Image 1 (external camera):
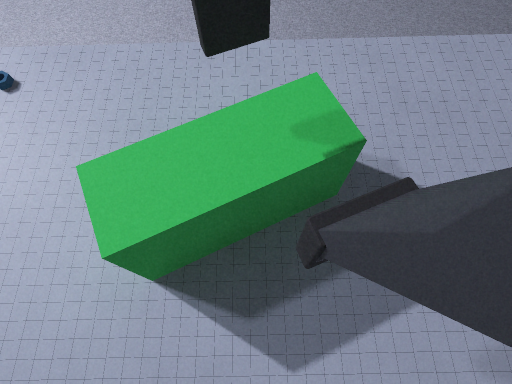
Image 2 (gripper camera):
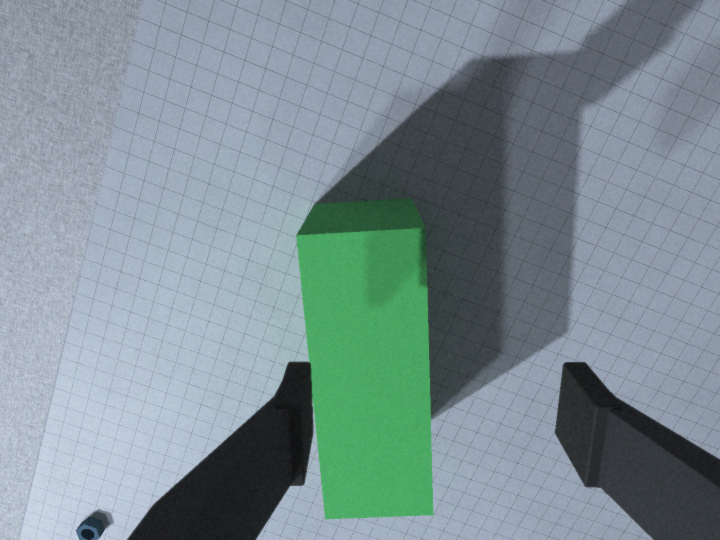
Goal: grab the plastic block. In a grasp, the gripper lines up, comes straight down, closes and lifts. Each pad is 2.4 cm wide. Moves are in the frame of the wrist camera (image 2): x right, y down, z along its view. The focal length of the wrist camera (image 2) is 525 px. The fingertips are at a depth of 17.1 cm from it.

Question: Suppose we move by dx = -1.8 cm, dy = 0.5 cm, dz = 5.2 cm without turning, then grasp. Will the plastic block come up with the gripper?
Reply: Yes
